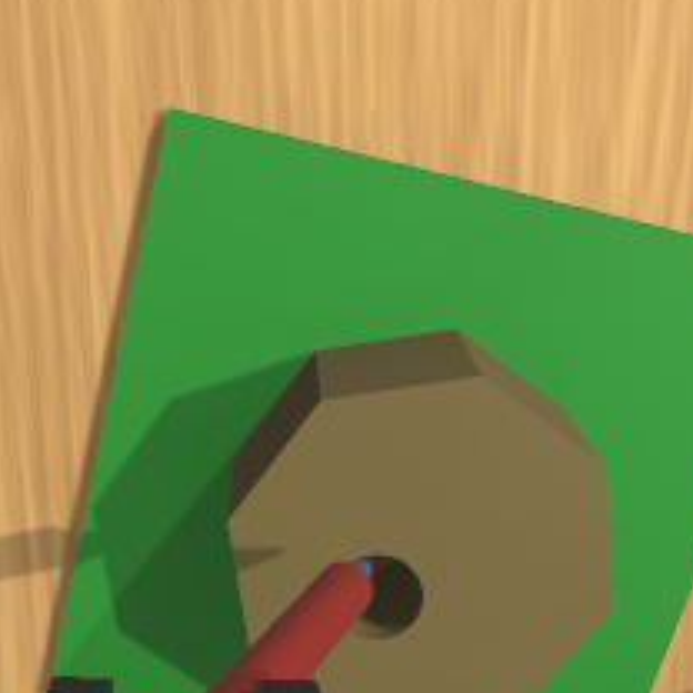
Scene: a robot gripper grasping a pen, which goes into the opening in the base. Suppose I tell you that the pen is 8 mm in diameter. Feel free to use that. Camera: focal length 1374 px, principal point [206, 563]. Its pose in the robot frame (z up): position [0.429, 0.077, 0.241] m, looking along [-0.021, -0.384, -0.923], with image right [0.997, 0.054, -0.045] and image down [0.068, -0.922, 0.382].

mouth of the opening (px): [376, 598]
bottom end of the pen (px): [368, 561]
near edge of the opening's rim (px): [369, 555]
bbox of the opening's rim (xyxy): [330, 555, 423, 639]
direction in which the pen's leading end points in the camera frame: [0.38, -0.31, 0.87]
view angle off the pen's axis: 24°
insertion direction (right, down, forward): [0.05, -0.38, 0.92]
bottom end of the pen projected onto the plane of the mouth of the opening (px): [362, 524]
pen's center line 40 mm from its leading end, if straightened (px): [389, 686]
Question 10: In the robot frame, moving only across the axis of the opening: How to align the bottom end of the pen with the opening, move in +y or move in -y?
-y
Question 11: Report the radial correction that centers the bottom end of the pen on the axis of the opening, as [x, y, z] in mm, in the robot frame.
[3.5, -12.6, 0.0]
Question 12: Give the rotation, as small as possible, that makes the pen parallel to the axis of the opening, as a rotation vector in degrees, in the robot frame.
[2, 20, 0]
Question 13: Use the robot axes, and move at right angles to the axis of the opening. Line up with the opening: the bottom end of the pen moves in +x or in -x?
+x
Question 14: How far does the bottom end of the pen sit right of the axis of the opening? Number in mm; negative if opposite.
0
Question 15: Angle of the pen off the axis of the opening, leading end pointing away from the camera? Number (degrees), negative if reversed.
7
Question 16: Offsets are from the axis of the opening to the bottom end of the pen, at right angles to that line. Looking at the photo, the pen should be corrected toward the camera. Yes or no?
No
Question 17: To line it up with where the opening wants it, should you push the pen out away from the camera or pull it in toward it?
Push out
